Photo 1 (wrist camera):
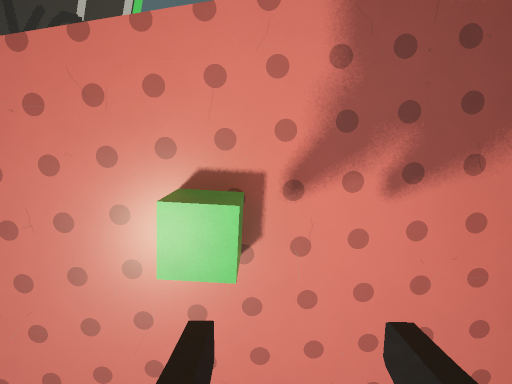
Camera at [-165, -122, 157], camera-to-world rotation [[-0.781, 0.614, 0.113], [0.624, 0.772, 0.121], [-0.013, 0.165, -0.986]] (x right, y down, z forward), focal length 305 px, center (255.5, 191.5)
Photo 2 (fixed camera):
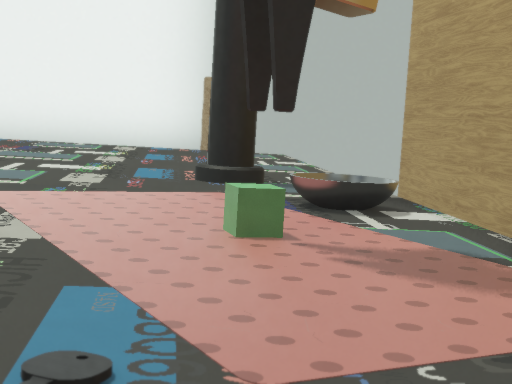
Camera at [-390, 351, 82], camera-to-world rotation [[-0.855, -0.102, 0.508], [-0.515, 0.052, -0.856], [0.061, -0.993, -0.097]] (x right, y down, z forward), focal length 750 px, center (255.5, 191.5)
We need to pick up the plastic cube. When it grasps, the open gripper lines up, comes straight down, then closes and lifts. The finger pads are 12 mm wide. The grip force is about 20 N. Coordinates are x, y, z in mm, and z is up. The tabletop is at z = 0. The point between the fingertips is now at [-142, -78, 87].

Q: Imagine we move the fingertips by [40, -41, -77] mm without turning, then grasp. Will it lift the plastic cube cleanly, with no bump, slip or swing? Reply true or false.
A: false

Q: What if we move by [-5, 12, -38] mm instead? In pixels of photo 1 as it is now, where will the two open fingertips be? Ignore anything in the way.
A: [260, 288] and [373, 289]
